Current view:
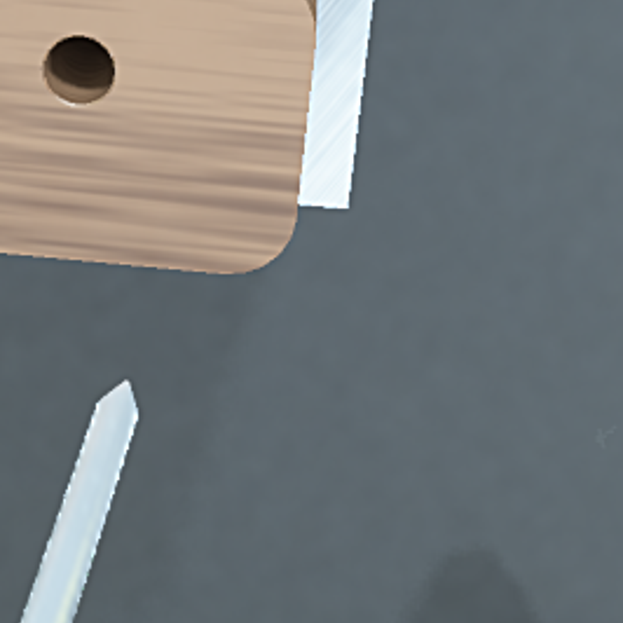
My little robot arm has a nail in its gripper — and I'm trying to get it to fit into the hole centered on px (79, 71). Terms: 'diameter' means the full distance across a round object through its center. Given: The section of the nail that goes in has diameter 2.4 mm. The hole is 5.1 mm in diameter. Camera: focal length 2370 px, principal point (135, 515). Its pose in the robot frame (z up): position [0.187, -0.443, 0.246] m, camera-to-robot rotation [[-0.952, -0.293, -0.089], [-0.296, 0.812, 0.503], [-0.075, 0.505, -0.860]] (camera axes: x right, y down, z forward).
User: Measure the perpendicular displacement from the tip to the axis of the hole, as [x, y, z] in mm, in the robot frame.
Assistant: [7.5, -1.8, 0.0]

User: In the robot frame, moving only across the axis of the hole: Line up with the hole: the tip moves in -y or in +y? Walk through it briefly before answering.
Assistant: Move right ≈ -7.3 mm, along [-1.00, -0.09, 0.00]
Move away from the camera ≈ -2.4 mm, along [-0.09, 1.00, 0.00]
y: -7.3 × -0.09 + -2.4 × 1.0 = -1.7 mm
So: -y

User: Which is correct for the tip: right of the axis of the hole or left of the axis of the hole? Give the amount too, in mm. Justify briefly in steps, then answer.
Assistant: Tip at (126, 383), hole at (79, 71)
Gap along the axis ≈ 40.9 mm
Pushed straight in, it lands at (170, 125)
Its miss has a component of 101.3 px right
Scale that way ≈ 13.88 px/mm
Offset = 101.3 / 13.88 = 7.3 mm
So: right, 7.3 mm

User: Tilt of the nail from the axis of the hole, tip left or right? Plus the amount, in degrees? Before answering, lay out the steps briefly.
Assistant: Tip at (126, 383)
20 mm back along its center line: (65, 565)
If it were straight, that would be at (95, 565)
The difference has a component of 28.8 px left
At about 19.84 px/mm, that's 28.8 / 19.84 = 1.5 mm
Its tail end leans asin(1.5 / 20) = 4° that way, so its tip points right
So: right, 4°

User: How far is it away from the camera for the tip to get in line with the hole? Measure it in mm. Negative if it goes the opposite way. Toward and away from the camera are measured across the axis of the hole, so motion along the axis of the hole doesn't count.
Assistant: -2.4

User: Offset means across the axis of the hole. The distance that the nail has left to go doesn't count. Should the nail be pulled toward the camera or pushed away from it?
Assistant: pulled

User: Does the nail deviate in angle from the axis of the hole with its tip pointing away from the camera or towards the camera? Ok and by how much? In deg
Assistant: towards, 1°

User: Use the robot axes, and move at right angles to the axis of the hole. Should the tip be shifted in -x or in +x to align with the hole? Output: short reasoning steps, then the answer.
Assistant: Move right ≈ -7.3 mm, along [-1.00, -0.09, 0.00]
Move away from the camera ≈ -2.4 mm, along [-0.09, 1.00, 0.00]
x: -7.3 × -1.0 + -2.4 × -0.09 = 7.5 mm
So: +x

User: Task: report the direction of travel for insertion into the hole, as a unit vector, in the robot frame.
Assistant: [0.00, 0.00, -1.00]
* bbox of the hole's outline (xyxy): [43, 37, 114, 104]
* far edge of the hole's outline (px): (72, 104)
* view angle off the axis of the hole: 21°
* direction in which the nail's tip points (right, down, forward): [0.15, -0.51, 0.85]
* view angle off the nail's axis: 29°
